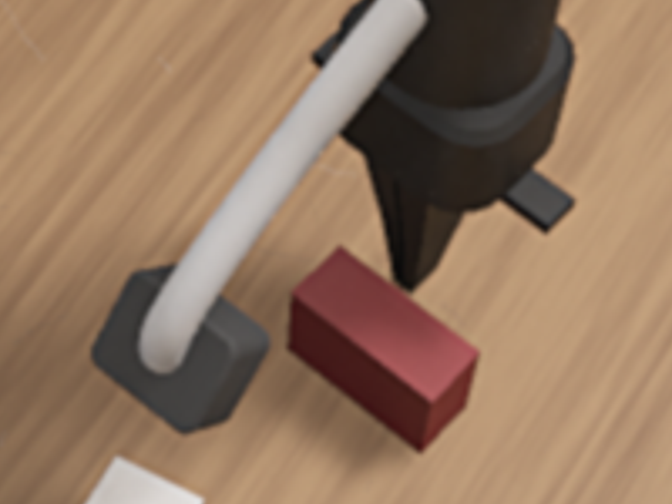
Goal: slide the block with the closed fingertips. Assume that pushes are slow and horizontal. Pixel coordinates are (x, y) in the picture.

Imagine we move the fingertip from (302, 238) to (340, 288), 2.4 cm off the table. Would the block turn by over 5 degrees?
No
